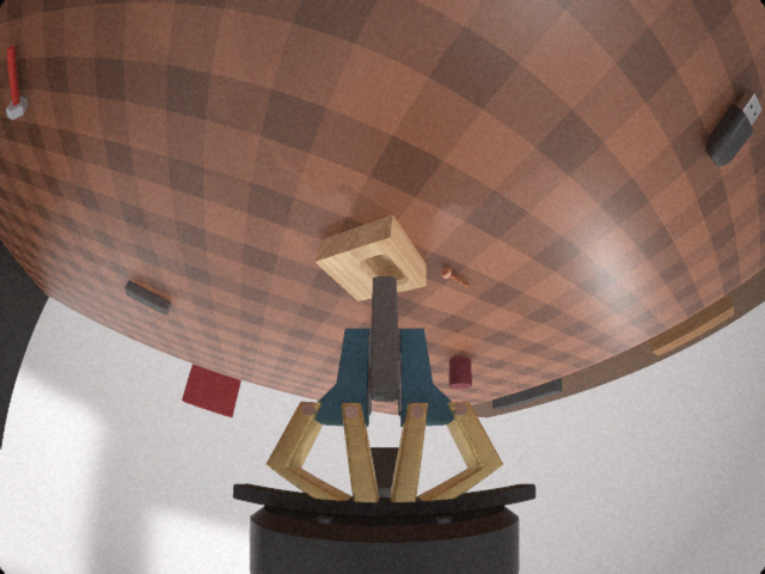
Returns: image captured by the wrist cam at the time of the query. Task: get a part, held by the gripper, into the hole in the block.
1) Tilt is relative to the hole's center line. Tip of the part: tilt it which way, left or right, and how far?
5° to the right

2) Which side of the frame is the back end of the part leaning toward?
Right

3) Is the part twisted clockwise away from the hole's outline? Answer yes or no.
Yes

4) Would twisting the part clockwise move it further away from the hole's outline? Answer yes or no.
Yes

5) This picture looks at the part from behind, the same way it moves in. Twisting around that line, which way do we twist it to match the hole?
Counterclockwise.
